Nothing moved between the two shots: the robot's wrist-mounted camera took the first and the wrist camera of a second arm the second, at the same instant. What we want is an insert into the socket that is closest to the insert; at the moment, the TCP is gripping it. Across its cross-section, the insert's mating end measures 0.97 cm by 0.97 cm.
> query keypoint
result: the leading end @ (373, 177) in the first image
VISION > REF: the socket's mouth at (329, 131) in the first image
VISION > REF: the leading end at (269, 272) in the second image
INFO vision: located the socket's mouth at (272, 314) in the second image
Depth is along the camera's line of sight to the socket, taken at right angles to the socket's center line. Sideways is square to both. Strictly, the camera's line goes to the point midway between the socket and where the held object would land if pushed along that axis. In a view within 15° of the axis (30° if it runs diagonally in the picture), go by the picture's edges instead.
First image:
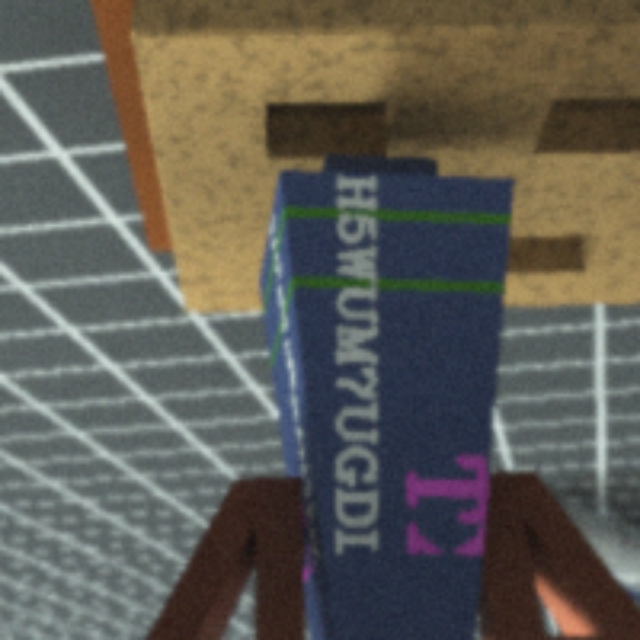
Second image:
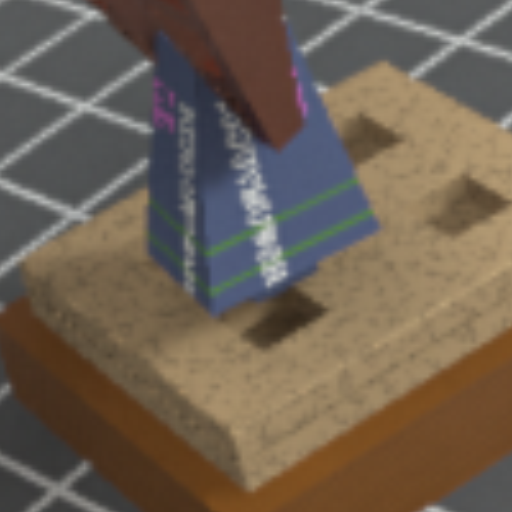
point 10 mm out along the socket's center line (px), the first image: (333, 241)
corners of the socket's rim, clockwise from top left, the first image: (265, 103), (396, 101), (387, 157), (266, 159)
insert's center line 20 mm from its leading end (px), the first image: (381, 415)
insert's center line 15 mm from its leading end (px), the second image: (250, 178)
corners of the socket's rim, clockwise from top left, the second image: (215, 317), (282, 277), (331, 311), (262, 352)
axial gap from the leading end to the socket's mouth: 3.2 mm
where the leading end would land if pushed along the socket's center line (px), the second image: (273, 291)
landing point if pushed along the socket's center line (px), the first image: (371, 144)
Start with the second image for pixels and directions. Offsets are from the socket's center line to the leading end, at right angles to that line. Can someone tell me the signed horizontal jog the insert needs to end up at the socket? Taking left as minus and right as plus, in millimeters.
-0.7 mm
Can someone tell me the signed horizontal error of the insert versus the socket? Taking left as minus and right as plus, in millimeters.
+0.7 mm
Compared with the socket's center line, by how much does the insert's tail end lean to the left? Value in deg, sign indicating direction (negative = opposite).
-1
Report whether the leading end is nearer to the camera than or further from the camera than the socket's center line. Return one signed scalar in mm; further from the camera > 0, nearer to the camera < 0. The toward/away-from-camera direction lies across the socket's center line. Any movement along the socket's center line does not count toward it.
4.8
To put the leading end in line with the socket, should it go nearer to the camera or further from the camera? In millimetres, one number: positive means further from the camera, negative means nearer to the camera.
-4.8
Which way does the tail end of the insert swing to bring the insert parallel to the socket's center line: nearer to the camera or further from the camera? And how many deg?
1° further
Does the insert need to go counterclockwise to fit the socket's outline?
Yes
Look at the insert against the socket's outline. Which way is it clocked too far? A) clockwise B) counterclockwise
A
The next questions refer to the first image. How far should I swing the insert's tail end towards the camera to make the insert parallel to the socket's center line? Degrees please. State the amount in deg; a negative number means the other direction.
0
